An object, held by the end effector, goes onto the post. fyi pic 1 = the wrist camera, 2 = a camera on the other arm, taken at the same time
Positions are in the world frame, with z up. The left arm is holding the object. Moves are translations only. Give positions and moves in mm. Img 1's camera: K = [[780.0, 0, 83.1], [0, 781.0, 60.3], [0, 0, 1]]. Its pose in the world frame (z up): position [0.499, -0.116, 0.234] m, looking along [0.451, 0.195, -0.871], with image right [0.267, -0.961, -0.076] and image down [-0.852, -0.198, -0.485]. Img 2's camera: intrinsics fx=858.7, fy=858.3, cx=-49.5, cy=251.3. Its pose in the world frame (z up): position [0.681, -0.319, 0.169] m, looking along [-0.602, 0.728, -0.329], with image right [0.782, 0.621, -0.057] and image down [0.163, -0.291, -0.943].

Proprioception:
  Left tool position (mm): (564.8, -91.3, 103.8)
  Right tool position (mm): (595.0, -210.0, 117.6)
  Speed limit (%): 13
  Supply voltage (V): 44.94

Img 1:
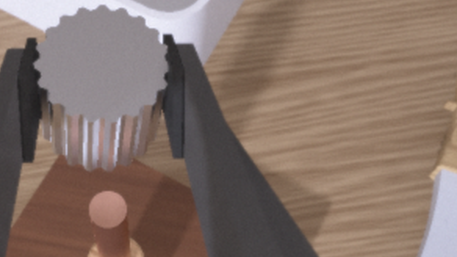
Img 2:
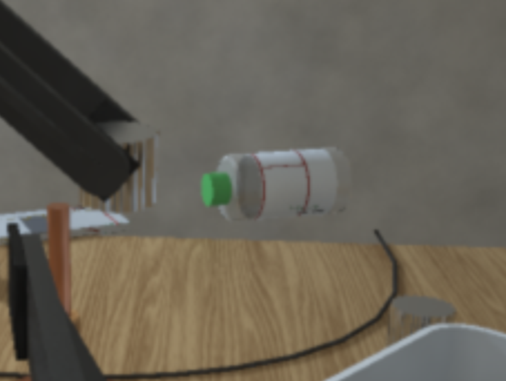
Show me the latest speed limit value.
13%

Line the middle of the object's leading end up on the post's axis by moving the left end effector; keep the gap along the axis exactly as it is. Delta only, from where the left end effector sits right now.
(-17.2, -6.1, 0.0)
